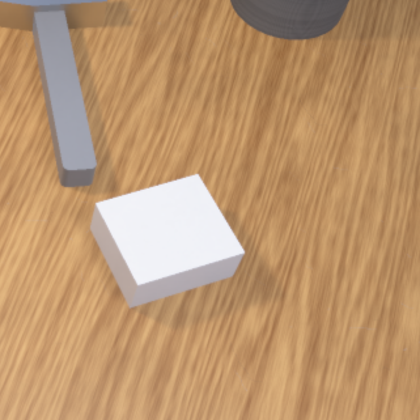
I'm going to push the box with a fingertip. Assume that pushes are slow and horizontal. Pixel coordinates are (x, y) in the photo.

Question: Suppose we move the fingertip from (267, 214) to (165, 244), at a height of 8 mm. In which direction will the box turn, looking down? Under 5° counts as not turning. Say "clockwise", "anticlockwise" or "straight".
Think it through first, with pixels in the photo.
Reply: In the photo, it goes mostly left.
The center of mass is at (164, 240). Projected to the push's height, it's at (162, 245).
The push's line passes through the center of mass.
Pushing left, through the center of mass, slides it with almost no turn.
Answer: straight
